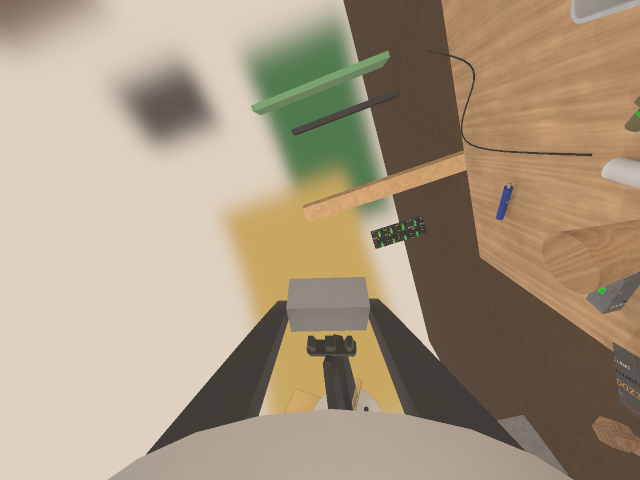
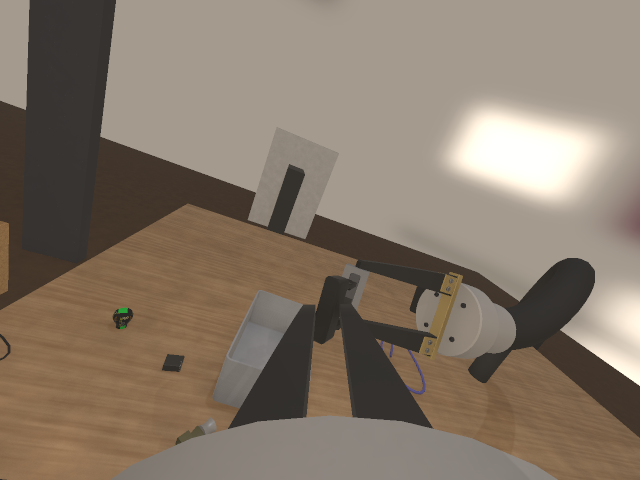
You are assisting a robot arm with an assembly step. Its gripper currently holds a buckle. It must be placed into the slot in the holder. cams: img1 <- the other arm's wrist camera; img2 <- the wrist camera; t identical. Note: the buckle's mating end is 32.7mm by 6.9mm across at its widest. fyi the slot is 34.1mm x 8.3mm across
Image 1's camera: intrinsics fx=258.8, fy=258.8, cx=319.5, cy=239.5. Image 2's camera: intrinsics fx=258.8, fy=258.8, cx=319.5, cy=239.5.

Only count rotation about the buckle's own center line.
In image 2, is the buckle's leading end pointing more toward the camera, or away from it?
away
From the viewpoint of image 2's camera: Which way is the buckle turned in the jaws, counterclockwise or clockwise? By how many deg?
18.5° clockwise
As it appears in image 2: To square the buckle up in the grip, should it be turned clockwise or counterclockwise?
counterclockwise
